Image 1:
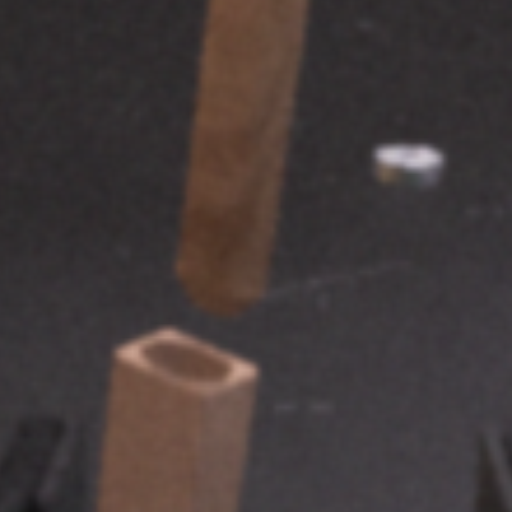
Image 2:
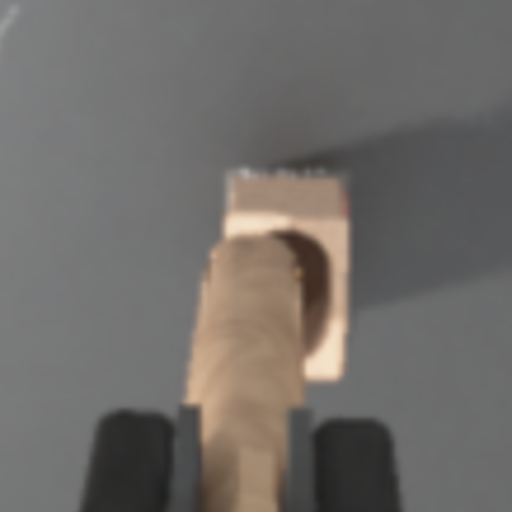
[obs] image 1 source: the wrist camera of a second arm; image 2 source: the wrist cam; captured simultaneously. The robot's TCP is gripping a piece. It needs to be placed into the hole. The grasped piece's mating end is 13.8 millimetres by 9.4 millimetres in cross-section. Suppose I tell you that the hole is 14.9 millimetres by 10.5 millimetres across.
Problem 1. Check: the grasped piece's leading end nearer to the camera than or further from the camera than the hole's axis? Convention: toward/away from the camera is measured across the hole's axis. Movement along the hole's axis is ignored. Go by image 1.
further
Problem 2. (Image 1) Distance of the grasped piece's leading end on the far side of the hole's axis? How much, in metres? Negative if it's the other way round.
0.0020
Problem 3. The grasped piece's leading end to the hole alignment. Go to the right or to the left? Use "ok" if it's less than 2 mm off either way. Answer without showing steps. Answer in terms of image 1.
left
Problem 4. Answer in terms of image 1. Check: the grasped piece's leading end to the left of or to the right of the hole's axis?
right
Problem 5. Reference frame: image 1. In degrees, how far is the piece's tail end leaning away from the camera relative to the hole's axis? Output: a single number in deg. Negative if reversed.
-1
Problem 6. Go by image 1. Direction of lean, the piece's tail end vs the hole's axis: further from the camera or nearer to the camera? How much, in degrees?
nearer, 1°
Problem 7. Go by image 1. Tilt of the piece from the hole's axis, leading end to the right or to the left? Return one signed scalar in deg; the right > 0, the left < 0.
0
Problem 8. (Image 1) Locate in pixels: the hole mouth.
(186, 360)
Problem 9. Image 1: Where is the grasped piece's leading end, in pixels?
(217, 304)
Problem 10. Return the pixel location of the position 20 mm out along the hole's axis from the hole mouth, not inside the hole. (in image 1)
(203, 232)
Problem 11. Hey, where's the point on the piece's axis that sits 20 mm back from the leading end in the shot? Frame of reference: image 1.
(235, 174)
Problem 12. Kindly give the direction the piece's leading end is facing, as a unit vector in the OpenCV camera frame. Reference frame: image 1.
[-0.13, 0.91, 0.40]
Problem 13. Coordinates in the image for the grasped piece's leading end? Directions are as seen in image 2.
(248, 292)
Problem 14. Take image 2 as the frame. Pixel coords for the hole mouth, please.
(284, 297)
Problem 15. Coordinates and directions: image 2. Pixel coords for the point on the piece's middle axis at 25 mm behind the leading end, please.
(247, 333)
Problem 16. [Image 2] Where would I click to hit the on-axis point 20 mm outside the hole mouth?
(283, 328)
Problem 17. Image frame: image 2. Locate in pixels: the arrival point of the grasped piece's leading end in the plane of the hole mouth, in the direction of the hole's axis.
(250, 280)
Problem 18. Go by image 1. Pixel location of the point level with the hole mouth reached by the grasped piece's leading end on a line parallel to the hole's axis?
(210, 357)
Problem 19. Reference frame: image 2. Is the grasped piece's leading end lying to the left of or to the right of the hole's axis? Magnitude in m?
left, 0.0036 m
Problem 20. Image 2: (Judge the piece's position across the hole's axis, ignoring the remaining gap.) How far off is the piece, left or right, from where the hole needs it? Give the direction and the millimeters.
3.6 mm left
